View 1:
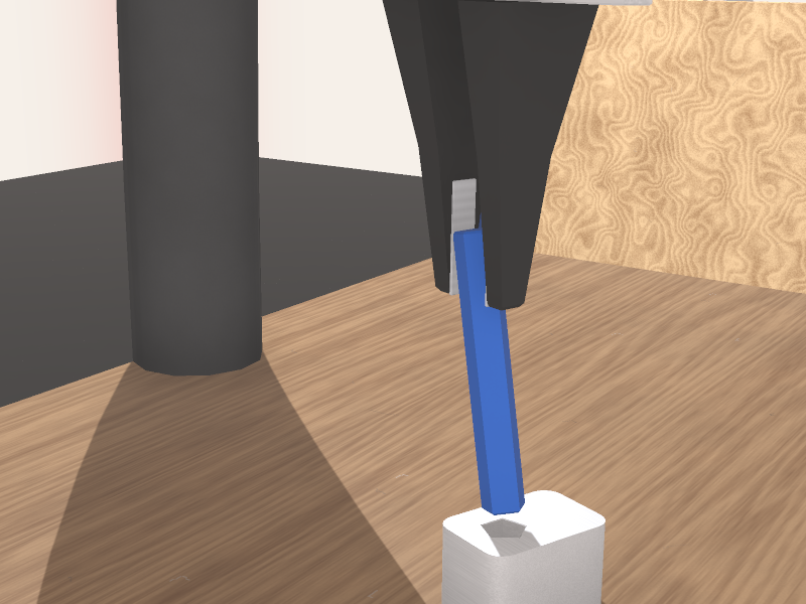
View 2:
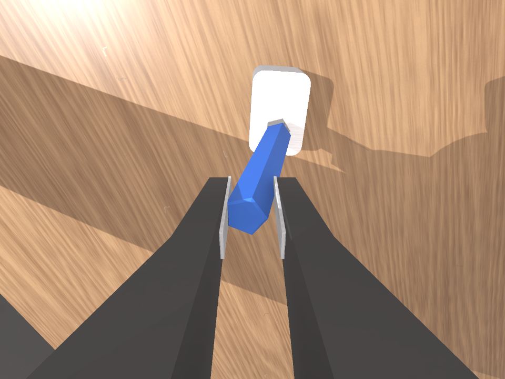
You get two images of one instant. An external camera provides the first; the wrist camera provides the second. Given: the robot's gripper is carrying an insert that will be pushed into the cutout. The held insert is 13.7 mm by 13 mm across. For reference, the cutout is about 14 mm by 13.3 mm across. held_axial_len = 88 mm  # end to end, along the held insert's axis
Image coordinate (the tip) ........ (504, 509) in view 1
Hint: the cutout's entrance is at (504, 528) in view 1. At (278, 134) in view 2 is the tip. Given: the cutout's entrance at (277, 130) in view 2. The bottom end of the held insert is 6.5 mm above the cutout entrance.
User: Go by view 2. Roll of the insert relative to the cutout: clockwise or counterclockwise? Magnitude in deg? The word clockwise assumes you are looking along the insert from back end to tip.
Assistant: 4 degrees counterclockwise

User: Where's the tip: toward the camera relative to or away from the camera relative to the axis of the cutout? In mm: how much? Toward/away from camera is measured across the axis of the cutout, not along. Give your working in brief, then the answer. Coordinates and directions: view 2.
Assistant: View 2: tip at (278, 134), cutout at (277, 130)
View 1: tip at (504, 509), cutout at (504, 528)
Let g be the gap along the axis, d the offset away from view 2's camera, and s the offset to the right in view 2
s ≈ 0.0 mm
In view 2 it looks 2.0 mm out along the axis: 0.3 g + 0.95 d = 2.0
In view 1 it looks 5.9 mm out along the axis: 0.9 g - 0.37 d - 0.22 s = 5.9
Solving: g = 6.6 mm, d = 0.0 mm
=> 0.0 mm

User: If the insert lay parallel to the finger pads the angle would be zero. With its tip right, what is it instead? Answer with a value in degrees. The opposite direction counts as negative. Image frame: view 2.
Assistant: +11

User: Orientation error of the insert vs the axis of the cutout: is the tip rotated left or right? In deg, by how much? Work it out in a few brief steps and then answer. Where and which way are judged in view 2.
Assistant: Tip at (278, 134)
50 mm back along its center line: (264, 169)
If it were straight, that would be at (287, 170)
The difference has a component of 22.2 px left
At about 2.41 px/mm, that's 22.2 / 2.41 = 9.2 mm
Its back end leans asin(9.2 / 50) = 11° that way, so its tip points right
=> 11 degrees right

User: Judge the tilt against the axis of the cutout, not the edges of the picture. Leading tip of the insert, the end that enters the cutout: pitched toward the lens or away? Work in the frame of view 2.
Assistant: Away
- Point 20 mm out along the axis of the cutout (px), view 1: (505, 469)
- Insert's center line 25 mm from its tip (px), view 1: (496, 431)
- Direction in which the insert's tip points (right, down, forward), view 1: [0.11, 0.99, 0.11]
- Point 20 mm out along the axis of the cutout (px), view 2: (280, 141)
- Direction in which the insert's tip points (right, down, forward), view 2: [0.19, -0.45, 0.87]
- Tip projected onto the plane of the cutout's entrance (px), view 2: (277, 130)
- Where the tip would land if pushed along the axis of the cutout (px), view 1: (503, 528)
